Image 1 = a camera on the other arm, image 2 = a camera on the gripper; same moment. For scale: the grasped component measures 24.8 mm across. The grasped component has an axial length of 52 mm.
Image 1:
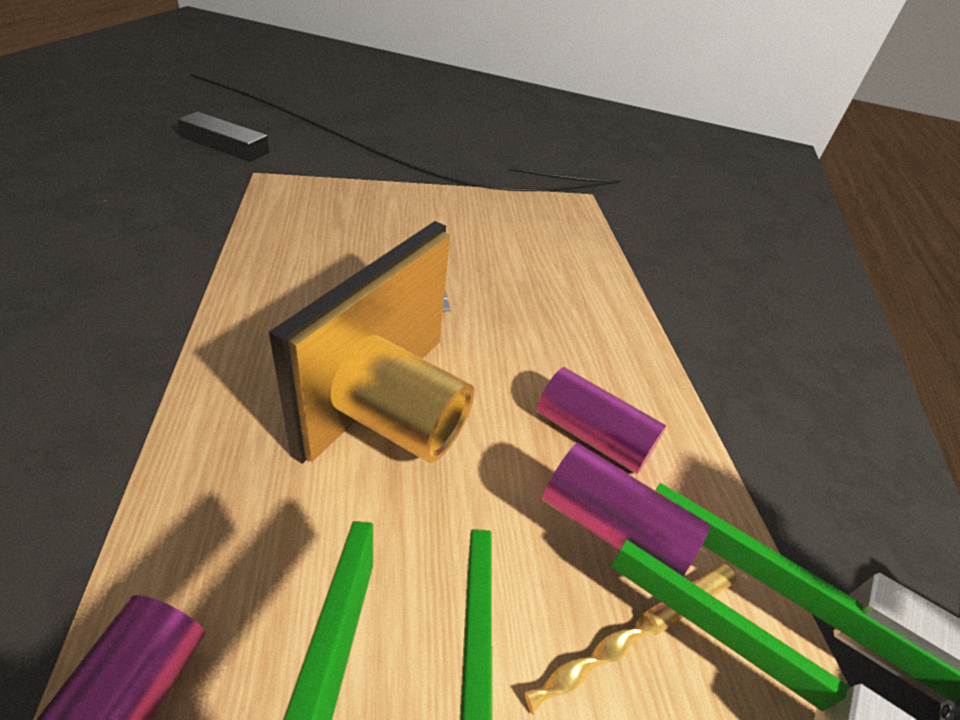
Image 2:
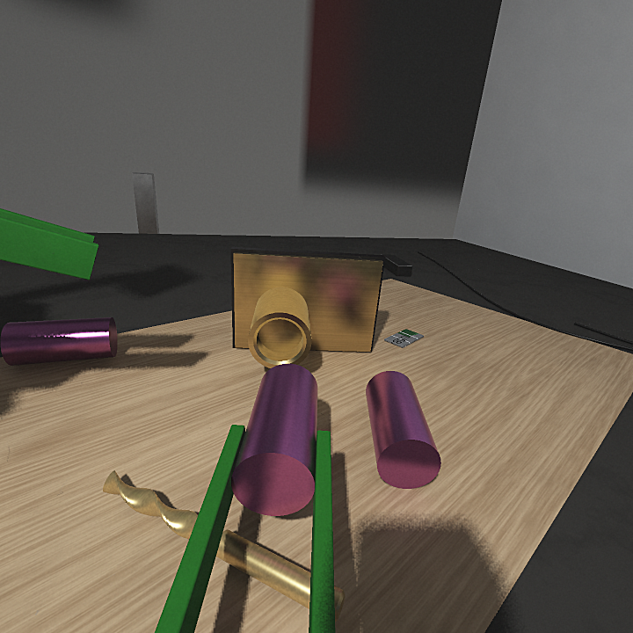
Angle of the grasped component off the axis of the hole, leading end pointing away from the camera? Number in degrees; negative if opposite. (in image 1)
3

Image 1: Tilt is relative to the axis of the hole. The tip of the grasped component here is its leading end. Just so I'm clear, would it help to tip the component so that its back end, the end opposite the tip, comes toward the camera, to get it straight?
No

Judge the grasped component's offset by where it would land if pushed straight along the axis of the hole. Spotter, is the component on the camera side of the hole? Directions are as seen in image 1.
No

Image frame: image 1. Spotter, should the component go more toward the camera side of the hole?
Yes

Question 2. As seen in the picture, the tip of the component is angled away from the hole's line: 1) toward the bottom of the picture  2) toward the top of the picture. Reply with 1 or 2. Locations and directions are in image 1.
2

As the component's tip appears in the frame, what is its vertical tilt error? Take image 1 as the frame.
Tip tilted up
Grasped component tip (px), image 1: (560, 471)
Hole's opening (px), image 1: (451, 423)
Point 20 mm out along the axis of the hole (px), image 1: (495, 447)
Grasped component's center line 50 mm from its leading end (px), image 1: (686, 552)
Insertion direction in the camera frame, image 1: [-0.85, -0.43, 0.30]
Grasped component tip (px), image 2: (289, 389)
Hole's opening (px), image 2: (279, 342)
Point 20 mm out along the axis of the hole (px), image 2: (278, 359)
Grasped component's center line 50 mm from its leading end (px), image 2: (273, 480)
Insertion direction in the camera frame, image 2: [-0.07, -0.38, 0.92]
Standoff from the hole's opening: 45.3 mm
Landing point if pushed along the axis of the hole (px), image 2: (289, 342)
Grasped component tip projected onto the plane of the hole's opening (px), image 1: (458, 416)

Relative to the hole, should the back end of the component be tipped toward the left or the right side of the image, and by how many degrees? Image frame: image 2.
Toward the right side, 5 degrees

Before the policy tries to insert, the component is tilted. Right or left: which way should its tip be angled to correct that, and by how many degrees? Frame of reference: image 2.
Left, 5 degrees
